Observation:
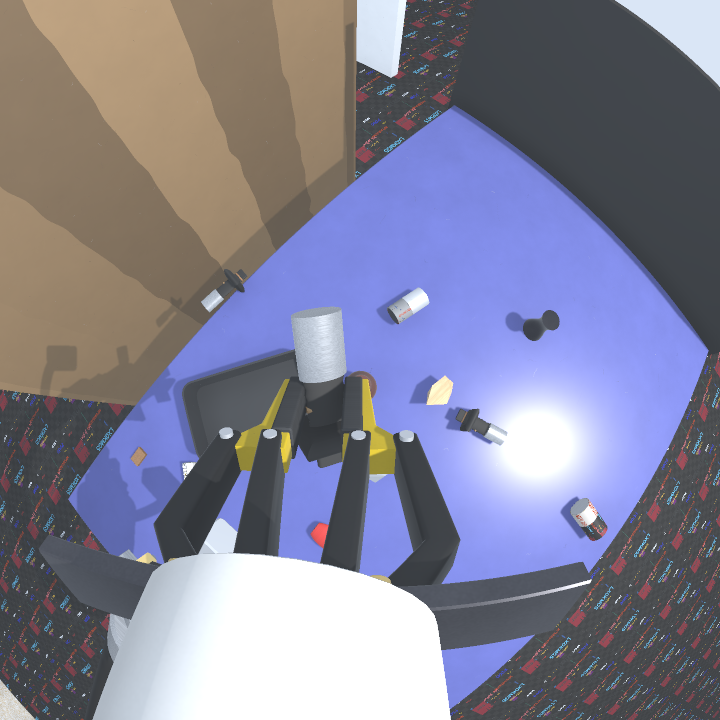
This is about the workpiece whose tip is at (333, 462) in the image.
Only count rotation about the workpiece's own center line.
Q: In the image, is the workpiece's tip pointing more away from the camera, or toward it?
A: Away
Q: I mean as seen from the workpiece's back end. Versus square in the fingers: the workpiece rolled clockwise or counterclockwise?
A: Counterclockwise
